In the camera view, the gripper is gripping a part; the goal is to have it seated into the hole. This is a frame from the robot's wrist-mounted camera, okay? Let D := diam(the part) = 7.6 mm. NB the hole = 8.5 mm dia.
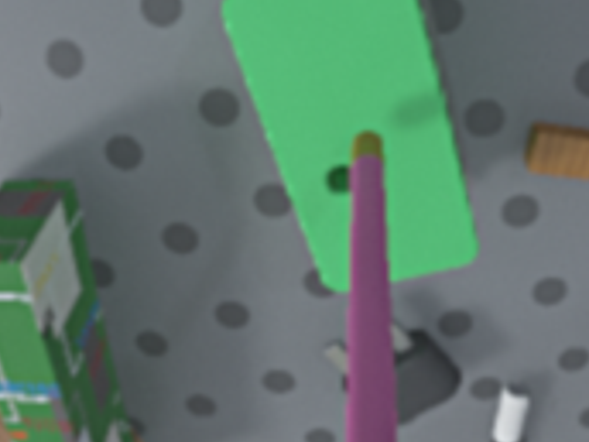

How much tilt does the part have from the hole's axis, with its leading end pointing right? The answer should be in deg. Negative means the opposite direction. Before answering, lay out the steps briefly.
Leading end at (367, 142)
50 mm back along its center line: (369, 274)
If it were straight, that would be at (367, 262)
The difference has a component of 3.0 px right
At about 5.4 px/mm, that's 3.0 / 5.4 = 0.6 mm
Its rear end leans asin(0.6 / 50) = 1° that way, so its leading end points left
Answer: -1
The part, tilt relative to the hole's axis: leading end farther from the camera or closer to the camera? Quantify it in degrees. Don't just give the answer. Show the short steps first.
Leading end at (367, 142)
50 mm back along its center line: (369, 274)
If it were straight, that would be at (367, 262)
The difference has a component of 12.2 px farther from the camera
At about 4.4 px/mm, that's 12.2 / 4.4 = 2.8 mm
Its rear end leans asin(2.8 / 50) = 3° that way, so its leading end points closer to the camera
Answer: 3° closer
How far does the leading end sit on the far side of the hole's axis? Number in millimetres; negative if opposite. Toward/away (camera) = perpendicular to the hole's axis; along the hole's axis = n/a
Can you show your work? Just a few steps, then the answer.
Leading end at (367, 142), hole at (342, 180)
Gap along the axis ≈ 6.1 mm
Pushed straight in, it lands at (367, 131)
Its miss has a component of 50.2 px closer to the camera
Scale that way ≈ 3.53 px/mm
Offset = 50.2 / 3.53 = 14.2 mm
Answer: -14.2
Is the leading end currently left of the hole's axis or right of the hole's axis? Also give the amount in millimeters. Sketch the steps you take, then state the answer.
Leading end at (367, 142), hole at (342, 180)
Gap along the axis ≈ 6.1 mm
Pushed straight in, it lands at (367, 131)
Its miss has a component of 23.1 px right
Scale that way ≈ 3.98 px/mm
Offset = 23.1 / 3.98 = 5.8 mm
Answer: 5.8 mm right
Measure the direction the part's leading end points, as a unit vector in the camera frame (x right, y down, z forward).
[-0.01, -0.62, 0.78]
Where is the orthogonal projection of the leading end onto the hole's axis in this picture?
(342, 192)
